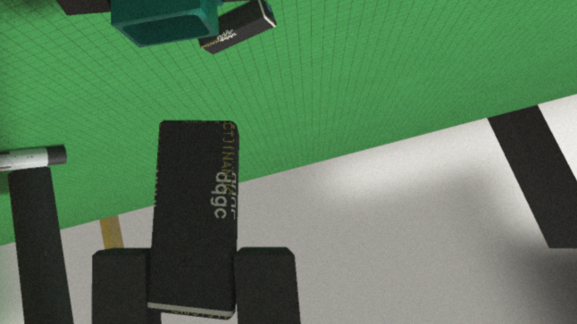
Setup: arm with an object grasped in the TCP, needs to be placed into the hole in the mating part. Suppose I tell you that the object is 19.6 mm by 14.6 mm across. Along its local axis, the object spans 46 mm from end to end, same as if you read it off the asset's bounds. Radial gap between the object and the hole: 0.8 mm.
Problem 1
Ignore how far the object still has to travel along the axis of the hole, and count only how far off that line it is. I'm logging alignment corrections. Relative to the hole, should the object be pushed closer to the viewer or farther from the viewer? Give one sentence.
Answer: It should be pushed closer to the viewer.

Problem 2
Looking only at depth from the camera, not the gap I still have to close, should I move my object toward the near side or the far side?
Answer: Toward the near side.

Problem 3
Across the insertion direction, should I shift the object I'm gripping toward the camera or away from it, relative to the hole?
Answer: I should shift it toward the camera.

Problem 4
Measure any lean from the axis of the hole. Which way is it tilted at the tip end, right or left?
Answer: right

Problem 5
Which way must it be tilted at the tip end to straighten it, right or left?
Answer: left

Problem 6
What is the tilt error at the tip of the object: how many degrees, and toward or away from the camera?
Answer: 3.1° away from the camera

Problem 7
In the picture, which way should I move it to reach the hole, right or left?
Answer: left
